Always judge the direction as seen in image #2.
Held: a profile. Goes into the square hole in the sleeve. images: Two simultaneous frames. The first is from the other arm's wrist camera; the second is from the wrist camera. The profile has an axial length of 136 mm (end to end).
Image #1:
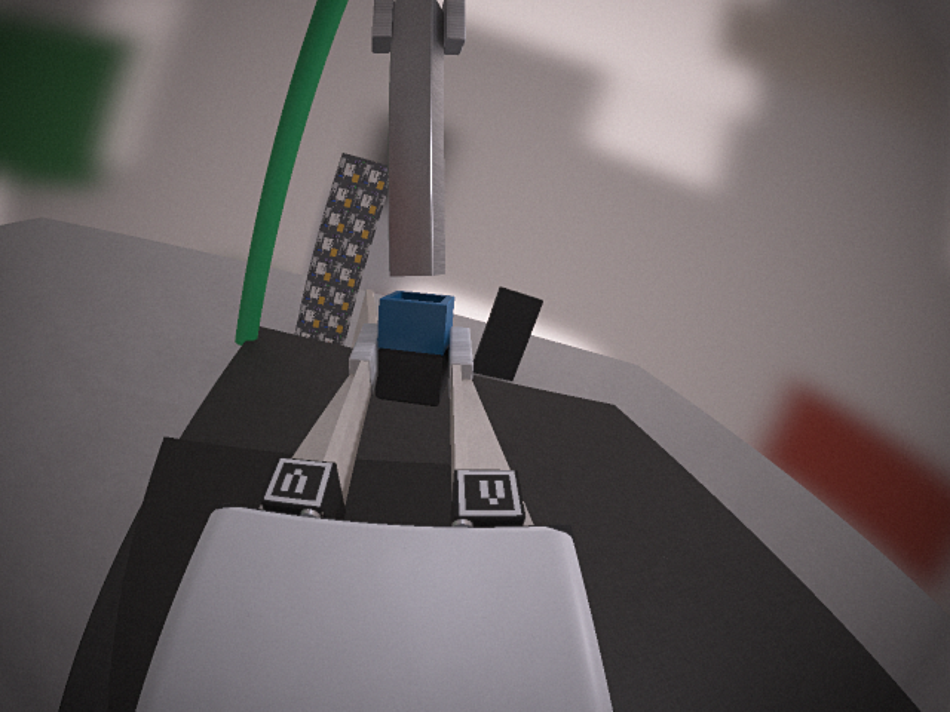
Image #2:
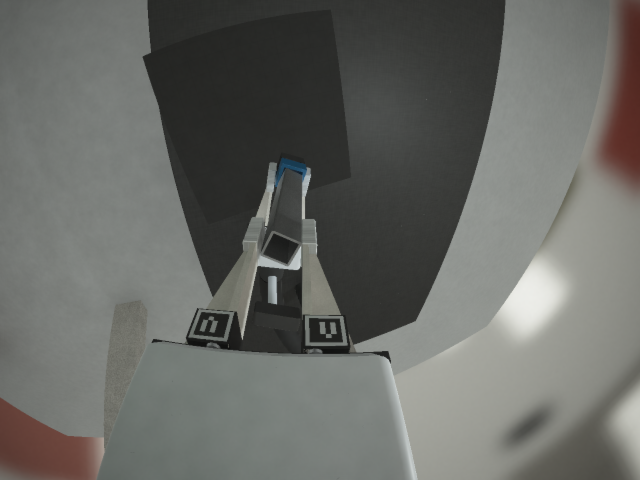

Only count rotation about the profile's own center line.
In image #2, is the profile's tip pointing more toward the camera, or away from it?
away
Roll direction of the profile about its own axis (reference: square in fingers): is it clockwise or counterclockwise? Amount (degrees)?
25° clockwise
